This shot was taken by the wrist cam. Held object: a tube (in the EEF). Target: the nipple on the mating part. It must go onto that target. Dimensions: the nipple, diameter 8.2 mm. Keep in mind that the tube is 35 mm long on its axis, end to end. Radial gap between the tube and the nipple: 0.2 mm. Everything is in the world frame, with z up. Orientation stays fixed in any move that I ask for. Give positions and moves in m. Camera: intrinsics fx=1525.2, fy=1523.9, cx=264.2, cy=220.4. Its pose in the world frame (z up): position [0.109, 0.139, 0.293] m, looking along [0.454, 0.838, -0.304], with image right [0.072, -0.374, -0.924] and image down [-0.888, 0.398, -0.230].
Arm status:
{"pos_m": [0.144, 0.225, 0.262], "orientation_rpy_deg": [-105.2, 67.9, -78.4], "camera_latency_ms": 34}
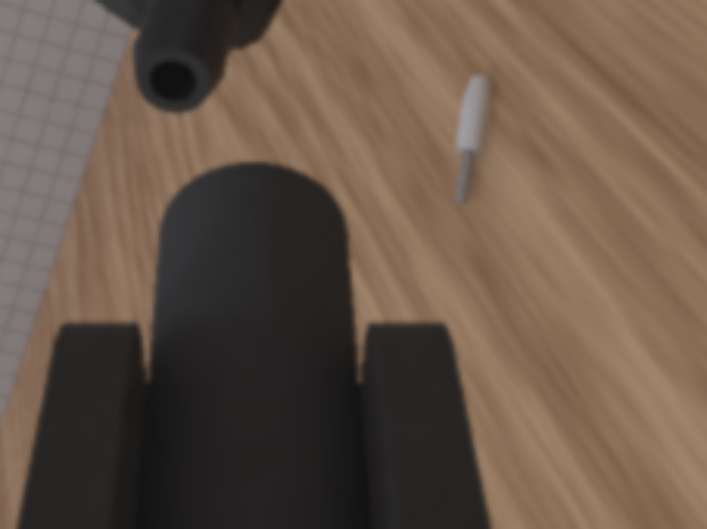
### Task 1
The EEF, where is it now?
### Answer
[0.144, 0.225, 0.262]
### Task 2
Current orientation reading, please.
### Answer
[-105.2, 67.9, -78.4]
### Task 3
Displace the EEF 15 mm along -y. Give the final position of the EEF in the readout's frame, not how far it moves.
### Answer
[0.144, 0.210, 0.262]
